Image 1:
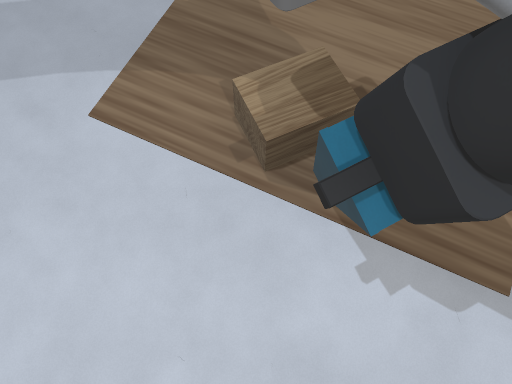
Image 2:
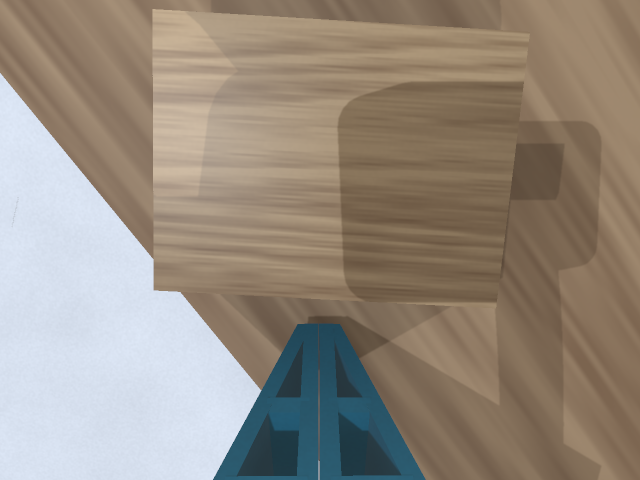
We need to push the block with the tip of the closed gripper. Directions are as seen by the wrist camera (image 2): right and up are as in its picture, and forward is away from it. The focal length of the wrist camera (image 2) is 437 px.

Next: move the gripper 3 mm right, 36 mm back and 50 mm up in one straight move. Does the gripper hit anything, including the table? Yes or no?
Yes

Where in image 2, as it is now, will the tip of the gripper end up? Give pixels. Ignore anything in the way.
(339, 96)

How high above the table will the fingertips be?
32 mm

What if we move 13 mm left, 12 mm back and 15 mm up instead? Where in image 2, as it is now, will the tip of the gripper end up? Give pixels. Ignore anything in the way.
(260, 297)
